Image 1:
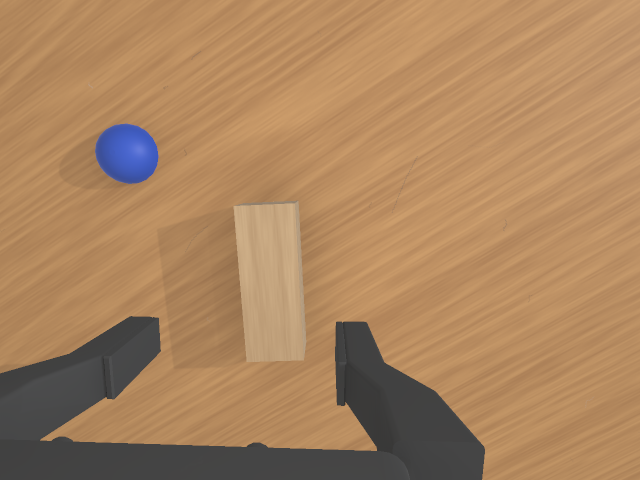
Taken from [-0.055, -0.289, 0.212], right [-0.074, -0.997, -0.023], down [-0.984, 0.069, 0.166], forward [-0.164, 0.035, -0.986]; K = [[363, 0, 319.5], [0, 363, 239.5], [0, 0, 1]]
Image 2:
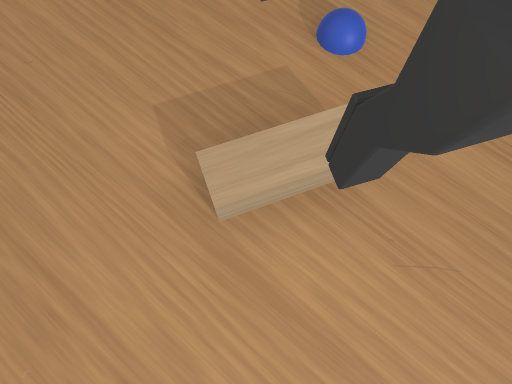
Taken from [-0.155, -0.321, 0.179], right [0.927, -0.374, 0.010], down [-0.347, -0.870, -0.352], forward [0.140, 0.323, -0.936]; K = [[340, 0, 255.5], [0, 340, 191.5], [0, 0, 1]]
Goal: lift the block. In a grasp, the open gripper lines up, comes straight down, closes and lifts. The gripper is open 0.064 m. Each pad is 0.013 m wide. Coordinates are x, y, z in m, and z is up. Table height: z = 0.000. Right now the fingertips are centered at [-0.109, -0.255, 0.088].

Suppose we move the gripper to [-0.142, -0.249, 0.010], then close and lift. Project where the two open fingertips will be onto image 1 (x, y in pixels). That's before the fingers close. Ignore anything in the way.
[218, 331] and [325, 333]

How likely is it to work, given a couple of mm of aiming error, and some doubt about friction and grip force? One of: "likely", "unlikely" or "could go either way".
likely

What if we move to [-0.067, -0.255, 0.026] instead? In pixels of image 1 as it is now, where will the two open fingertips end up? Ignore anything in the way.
[203, 207] and [327, 209]

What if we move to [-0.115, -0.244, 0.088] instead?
[132, 352] and [305, 356]

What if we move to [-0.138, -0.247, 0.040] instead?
[194, 349] and [320, 352]

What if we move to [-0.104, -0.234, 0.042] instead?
[159, 287] and [289, 290]

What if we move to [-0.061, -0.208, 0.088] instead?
[7, 212] and [189, 215]

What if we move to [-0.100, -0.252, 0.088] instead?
[146, 311] and [323, 315]

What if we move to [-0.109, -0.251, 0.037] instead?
[197, 292] and [324, 294]

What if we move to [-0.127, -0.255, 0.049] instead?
[203, 335] and [336, 338]
